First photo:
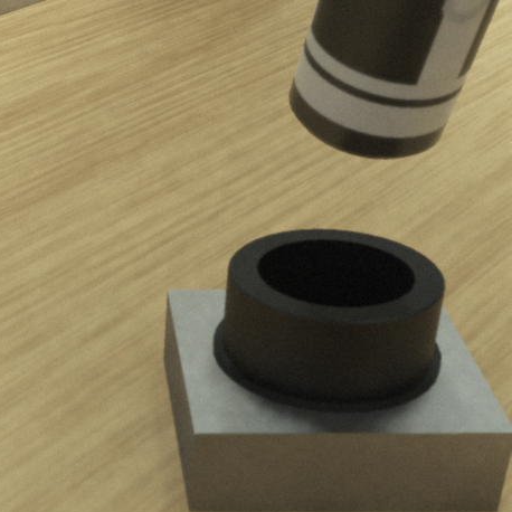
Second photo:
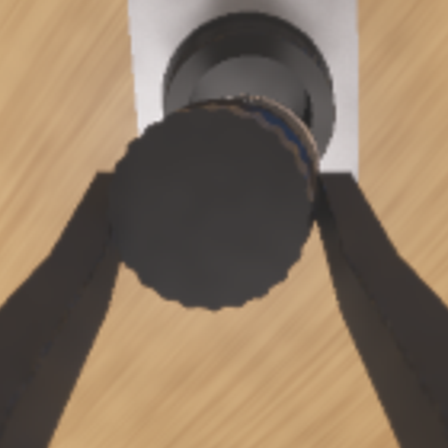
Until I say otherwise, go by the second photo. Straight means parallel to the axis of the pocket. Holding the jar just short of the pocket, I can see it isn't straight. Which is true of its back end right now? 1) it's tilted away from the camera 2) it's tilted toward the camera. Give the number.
2
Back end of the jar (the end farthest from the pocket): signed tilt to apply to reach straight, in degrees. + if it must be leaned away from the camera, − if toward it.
16°
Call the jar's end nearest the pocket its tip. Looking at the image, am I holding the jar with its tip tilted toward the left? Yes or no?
No
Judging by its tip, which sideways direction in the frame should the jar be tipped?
Left
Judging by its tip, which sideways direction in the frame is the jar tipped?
Right
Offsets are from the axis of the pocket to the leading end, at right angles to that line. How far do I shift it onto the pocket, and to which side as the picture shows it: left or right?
2 mm to the right
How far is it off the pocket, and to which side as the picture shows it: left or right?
2 mm to the left
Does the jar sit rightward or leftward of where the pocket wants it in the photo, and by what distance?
Leftward, 2 mm
